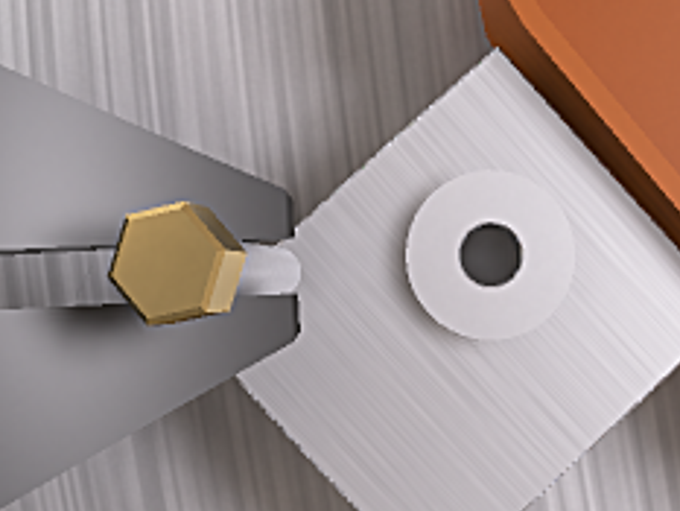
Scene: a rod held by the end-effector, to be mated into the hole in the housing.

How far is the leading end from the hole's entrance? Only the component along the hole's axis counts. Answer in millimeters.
Hard to tell when looking along the axis: roughly 0 to 9 mm. A look from the side would help.
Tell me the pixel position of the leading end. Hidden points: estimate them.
[277, 272]
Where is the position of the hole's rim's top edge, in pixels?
[491, 223]
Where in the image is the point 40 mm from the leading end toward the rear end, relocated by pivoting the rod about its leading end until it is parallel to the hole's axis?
[207, 262]
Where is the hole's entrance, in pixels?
[490, 255]
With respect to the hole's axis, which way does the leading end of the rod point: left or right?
right
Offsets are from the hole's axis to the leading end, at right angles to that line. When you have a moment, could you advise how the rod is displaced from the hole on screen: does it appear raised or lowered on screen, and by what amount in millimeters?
Lowered, 2 mm
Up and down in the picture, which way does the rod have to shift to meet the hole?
Up
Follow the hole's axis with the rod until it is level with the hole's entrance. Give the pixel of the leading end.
[281, 272]
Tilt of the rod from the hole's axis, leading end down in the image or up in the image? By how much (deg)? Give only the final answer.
0°
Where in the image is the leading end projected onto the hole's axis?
[491, 254]
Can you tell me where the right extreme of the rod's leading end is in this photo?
[301, 272]
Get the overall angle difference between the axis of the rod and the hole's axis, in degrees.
4°
